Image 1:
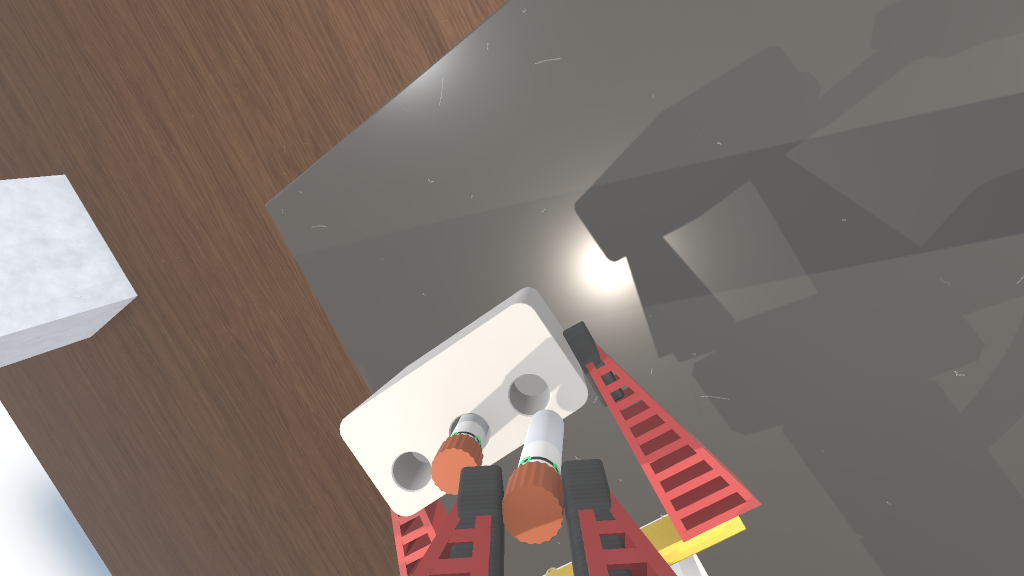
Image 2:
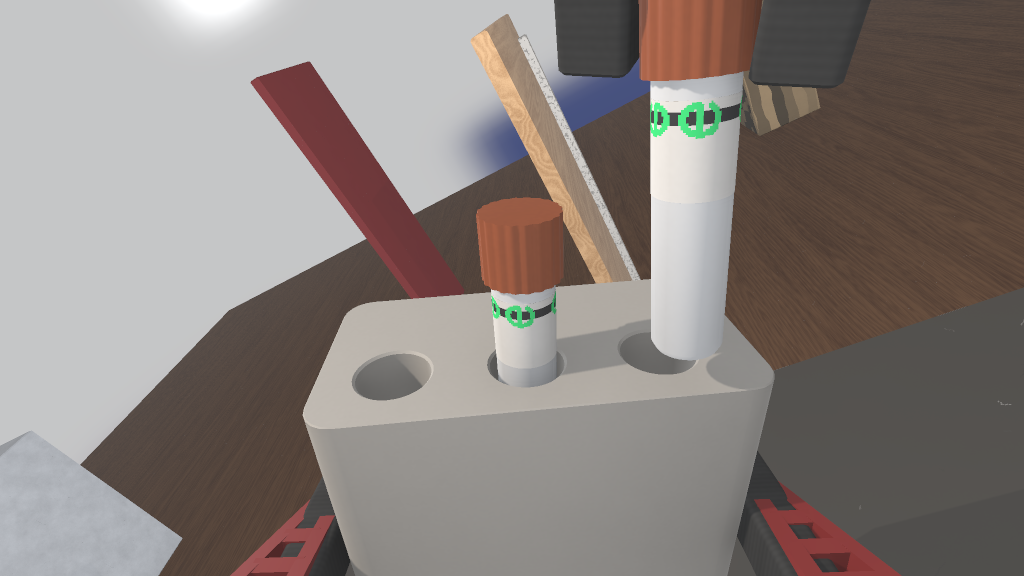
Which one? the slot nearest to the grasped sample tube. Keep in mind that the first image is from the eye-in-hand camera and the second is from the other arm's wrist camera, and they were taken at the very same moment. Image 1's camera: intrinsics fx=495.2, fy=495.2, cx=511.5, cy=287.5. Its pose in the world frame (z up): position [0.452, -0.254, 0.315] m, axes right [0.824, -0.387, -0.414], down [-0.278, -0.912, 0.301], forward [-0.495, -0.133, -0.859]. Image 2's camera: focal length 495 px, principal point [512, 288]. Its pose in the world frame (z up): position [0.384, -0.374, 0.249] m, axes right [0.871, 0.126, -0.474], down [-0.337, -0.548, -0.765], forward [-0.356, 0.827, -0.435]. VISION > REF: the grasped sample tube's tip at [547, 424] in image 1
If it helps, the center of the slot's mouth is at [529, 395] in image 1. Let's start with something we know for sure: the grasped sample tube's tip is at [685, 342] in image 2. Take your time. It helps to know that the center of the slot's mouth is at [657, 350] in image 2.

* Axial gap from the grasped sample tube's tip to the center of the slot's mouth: 7.2 mm
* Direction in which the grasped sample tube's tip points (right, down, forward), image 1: [0.13, -0.10, 0.99]
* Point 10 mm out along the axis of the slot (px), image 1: [528, 405]
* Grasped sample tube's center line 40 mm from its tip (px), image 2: [697, 44]

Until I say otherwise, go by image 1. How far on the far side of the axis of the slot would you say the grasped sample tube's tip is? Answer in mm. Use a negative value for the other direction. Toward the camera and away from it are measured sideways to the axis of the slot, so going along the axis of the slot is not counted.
6.3

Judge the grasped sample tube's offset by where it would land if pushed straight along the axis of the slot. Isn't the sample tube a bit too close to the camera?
No
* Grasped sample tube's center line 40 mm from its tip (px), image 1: [534, 495]

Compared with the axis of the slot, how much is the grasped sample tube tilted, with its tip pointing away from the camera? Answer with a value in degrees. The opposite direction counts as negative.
-2.0

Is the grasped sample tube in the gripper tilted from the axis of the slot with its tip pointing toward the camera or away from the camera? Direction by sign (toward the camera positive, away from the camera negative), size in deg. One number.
2.0
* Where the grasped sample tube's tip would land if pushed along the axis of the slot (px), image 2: [680, 380]
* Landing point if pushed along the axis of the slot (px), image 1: [547, 416]

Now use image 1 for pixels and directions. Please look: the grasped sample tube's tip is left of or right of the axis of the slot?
Right

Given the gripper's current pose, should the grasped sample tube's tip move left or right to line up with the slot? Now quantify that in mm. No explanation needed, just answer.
Left, 5.7 mm
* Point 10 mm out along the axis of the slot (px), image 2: [662, 298]

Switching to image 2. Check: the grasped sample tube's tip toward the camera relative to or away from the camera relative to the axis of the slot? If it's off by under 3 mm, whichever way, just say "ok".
Toward

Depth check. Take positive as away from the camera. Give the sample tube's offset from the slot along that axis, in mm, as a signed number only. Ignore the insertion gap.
-7.5
